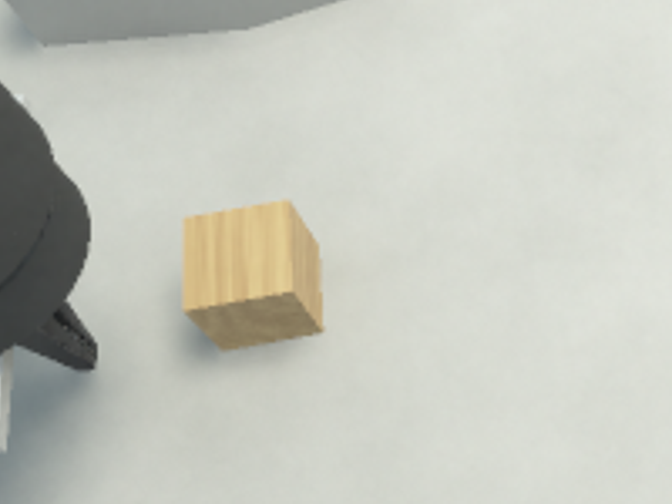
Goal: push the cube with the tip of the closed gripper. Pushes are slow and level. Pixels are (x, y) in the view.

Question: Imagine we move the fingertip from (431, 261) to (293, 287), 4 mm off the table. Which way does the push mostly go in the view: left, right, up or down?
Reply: left

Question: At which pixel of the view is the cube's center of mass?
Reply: (255, 276)

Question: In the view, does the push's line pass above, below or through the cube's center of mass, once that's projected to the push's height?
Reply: Through it

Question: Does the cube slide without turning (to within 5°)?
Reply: Yes
